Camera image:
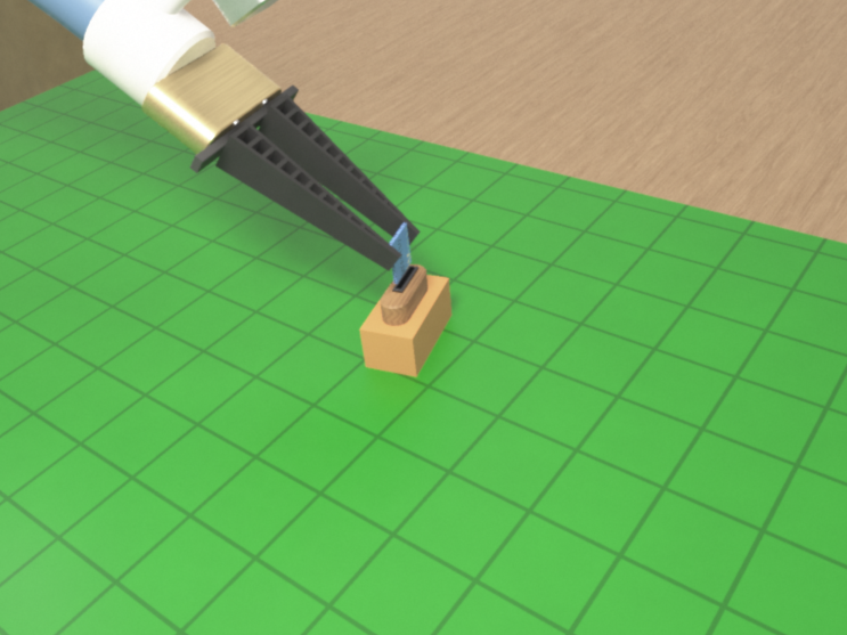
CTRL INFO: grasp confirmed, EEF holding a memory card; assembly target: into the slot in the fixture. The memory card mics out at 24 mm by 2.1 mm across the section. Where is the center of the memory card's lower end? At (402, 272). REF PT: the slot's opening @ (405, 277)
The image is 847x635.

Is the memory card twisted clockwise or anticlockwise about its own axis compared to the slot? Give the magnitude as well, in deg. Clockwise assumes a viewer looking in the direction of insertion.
Clockwise, 2°
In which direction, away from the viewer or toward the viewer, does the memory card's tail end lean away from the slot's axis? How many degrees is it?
Toward, 4°
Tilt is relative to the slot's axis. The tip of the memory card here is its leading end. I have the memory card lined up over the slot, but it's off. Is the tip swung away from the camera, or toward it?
Away from the camera.
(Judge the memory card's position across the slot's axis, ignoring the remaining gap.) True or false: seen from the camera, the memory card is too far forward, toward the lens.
True
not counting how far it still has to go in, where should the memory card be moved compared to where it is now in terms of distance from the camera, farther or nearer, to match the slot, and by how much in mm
farther, 4.2 mm
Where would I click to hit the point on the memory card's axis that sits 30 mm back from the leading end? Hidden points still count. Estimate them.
(398, 236)
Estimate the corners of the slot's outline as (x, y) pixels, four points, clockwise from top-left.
(409, 266), (415, 267), (401, 289), (395, 288)
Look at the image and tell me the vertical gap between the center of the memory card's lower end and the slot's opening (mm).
7.0 mm
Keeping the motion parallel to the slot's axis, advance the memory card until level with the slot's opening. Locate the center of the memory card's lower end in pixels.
(404, 281)
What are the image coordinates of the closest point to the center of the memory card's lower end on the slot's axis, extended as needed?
(404, 268)
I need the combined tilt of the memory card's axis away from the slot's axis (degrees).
4°
